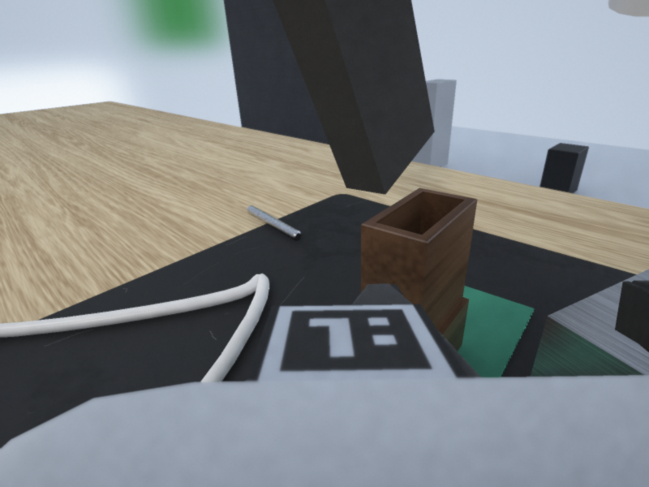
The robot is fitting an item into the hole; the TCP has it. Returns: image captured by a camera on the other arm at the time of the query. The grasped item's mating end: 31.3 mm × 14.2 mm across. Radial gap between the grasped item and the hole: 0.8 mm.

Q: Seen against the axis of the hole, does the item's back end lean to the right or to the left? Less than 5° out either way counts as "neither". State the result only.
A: left

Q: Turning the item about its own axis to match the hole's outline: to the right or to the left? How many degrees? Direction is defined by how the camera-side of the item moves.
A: 2° right

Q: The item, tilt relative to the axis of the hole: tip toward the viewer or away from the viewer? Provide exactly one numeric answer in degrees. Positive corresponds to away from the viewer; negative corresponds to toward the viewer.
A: +19
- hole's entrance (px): x=422, y=210
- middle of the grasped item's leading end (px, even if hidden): x=392, y=162
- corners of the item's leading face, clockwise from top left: x=398, y=136, x=429, y=137, x=385, y=194, x=353, y=189
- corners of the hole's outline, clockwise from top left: x=375, y=222, x=423, y=191, x=464, y=199, x=422, y=234
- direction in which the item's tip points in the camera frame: [0.33, 0.68, 0.65]
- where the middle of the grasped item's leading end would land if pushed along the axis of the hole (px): x=390, y=209
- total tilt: 23°
